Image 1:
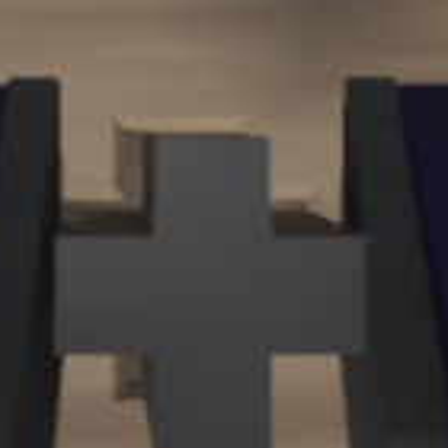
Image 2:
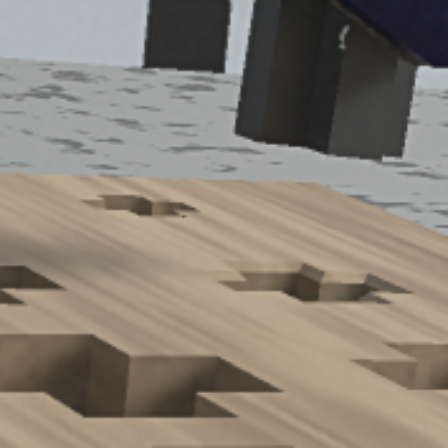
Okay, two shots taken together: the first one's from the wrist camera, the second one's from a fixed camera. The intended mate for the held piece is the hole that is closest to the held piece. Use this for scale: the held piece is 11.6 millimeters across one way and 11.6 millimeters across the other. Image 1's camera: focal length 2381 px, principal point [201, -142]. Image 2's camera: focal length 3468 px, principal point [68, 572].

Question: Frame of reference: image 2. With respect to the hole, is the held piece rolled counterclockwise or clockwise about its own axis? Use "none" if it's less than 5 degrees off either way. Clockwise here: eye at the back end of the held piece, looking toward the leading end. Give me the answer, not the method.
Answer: none
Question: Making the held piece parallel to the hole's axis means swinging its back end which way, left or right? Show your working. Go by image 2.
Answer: Leading end at [318, 146]
10 mm back along its center line: [340, 7]
If it were straight, that would be at [333, 7]
The difference has a component of 6.5 px right
At about 13.98 px/mm, that's 6.5 / 13.98 = 0.5 mm
Its back end leans asin(0.5 / 10) = 3° that way, so its leading end points left
Answer: left
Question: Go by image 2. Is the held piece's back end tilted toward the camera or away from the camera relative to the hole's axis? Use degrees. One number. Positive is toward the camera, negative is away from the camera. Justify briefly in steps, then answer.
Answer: If it were straight, the held piece would be seen about 82° from end-on
It's seen about 85° from end-on
Its back end leans 85 - 82 = 3° away from the camera, so its leading end points toward the camera
Answer: -3
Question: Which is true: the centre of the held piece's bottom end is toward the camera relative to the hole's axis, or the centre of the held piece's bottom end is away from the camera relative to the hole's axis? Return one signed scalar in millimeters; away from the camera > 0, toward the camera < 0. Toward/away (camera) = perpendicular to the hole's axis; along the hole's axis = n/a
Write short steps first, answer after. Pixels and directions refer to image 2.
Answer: Leading end at [318, 146], hole at [303, 281]
Gap along the axis ≈ 10.0 mm
Pushed straight in, it lands at [302, 281]
Its miss has a component of 0.1 px away from the camera
Scale that way ≈ 2.43 px/mm
Offset = 0.1 / 2.43 = 0.0 mm
Answer: 0.0
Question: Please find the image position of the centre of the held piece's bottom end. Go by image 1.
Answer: [186, 255]
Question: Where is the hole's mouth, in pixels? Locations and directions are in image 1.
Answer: [183, 256]
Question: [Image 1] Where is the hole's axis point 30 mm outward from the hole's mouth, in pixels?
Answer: [191, 251]
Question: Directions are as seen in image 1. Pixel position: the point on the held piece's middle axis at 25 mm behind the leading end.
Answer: [211, 293]
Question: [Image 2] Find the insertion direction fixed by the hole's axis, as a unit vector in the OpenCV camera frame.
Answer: [-0.09, 0.96, 0.26]
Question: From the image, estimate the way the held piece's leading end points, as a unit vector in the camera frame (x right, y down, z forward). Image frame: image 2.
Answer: [-0.14, 0.97, 0.22]
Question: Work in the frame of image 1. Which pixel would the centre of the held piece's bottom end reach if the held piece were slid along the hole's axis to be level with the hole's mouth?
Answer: [184, 256]
